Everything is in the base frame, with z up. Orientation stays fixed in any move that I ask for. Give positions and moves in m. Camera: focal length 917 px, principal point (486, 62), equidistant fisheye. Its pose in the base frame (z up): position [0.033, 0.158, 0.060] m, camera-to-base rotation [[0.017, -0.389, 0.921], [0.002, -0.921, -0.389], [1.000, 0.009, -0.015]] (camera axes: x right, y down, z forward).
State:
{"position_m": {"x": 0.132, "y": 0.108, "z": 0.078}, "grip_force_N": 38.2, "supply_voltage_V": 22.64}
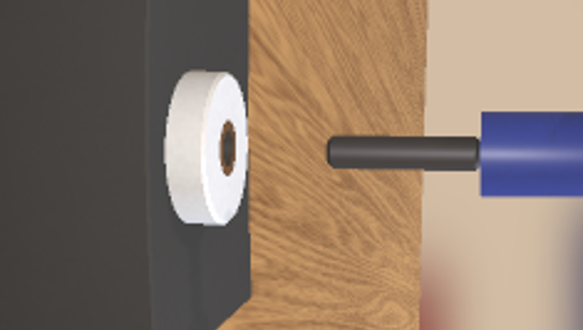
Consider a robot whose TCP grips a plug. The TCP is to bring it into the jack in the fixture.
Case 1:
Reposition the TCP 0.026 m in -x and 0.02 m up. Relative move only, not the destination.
{"x": -0.026, "y": 0.000, "z": 0.020}
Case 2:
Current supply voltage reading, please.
22.64 V
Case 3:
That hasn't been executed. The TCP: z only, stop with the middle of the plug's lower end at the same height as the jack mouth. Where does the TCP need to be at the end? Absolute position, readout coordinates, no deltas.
{"x": 0.132, "y": 0.108, "z": 0.066}
